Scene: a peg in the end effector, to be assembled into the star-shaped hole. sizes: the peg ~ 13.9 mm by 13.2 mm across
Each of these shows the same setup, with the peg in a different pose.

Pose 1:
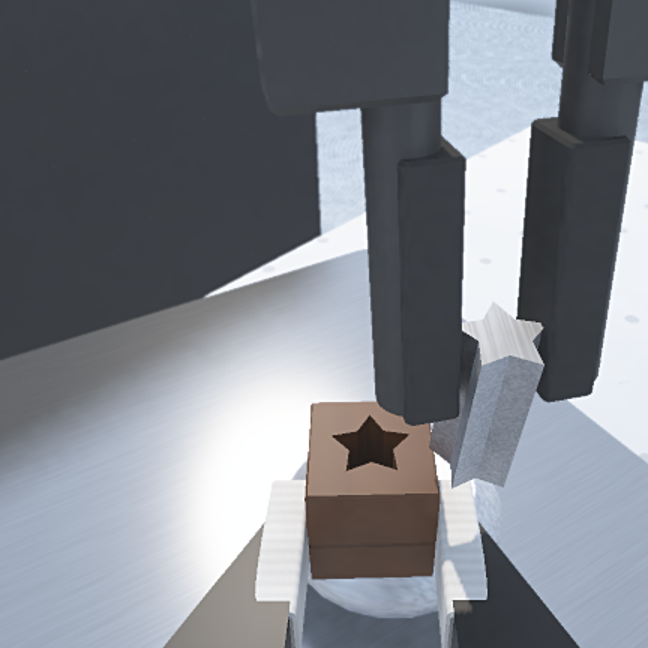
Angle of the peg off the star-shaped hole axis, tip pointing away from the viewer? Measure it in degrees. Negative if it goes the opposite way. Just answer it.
5.7
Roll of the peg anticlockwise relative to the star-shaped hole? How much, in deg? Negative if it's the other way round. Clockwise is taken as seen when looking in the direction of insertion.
2.6

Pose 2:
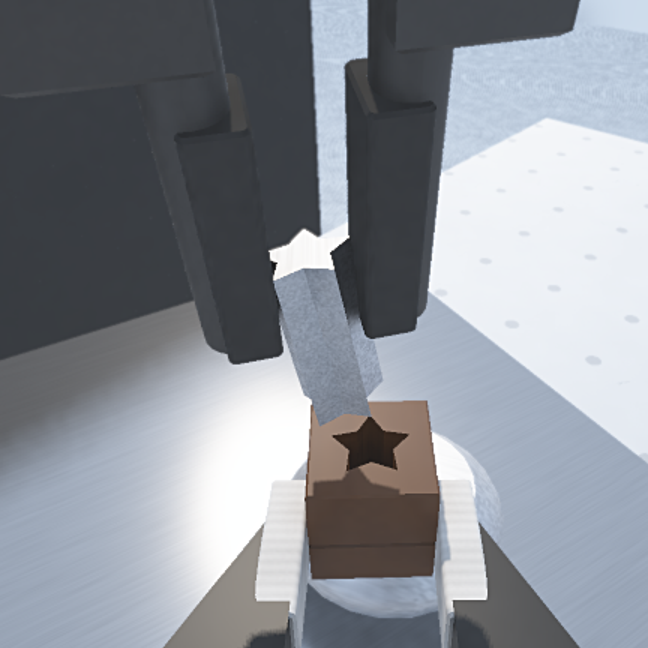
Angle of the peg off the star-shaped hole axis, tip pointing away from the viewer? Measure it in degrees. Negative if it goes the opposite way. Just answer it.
0.4
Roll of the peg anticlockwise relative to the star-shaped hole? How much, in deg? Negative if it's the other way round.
2.7

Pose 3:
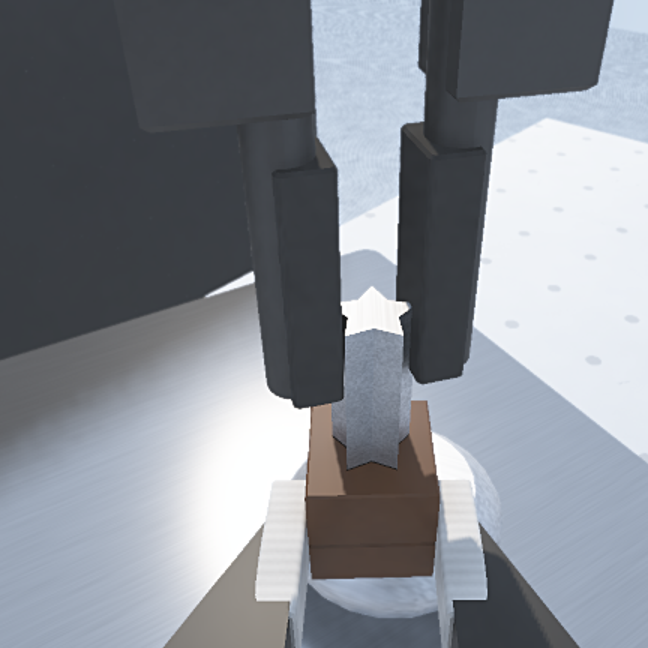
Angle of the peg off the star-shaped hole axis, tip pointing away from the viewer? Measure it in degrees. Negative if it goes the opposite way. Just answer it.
0.0
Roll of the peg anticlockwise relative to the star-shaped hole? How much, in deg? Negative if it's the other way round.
0.0

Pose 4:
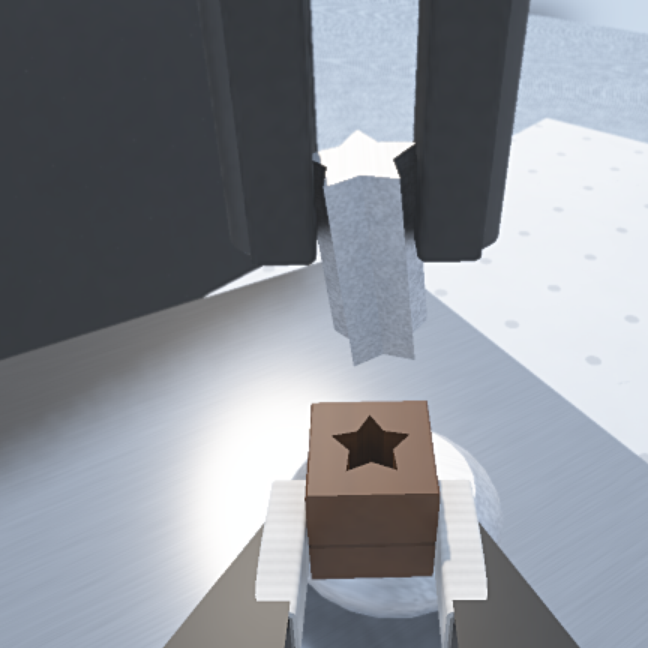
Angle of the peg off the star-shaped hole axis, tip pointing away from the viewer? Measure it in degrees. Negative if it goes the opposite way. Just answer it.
5.3
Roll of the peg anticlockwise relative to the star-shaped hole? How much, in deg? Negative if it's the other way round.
1.1

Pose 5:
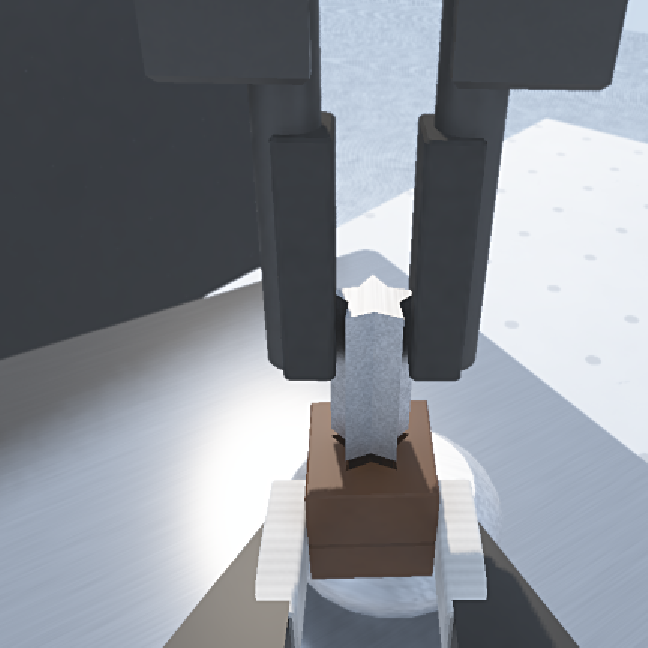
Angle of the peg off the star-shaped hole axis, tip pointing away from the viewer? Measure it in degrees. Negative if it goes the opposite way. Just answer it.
-3.4
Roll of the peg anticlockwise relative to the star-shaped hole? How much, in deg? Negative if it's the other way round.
-0.5

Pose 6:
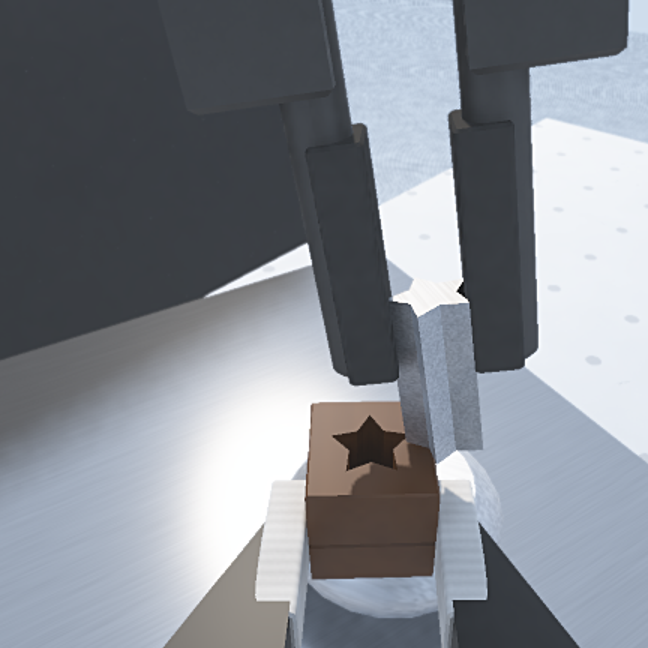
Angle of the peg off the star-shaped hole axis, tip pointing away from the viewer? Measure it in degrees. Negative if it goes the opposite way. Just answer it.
-6.8
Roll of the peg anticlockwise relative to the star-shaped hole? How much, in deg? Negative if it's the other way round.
15.5

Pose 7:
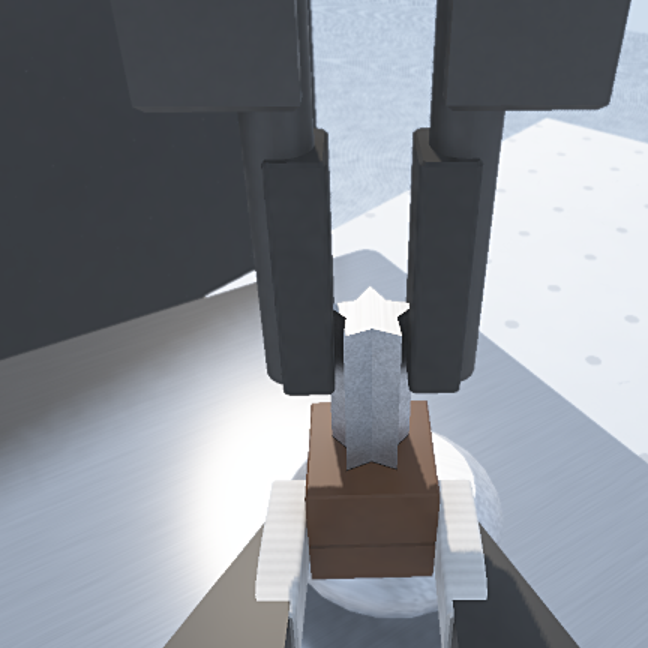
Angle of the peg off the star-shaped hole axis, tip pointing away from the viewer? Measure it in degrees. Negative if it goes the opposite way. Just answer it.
0.0
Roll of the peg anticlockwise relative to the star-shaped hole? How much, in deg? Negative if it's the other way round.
0.0

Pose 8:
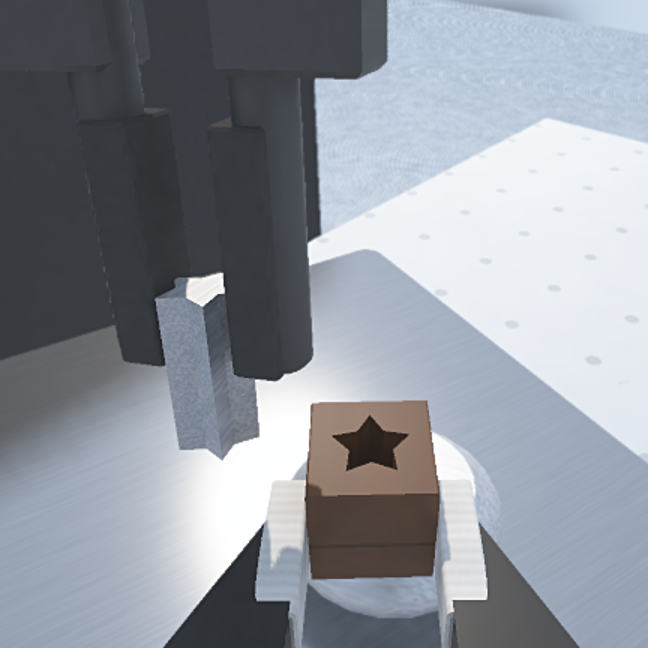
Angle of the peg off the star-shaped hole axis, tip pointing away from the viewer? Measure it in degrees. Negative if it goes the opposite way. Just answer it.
-9.8
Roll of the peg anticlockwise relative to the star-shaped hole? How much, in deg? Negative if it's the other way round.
-23.0
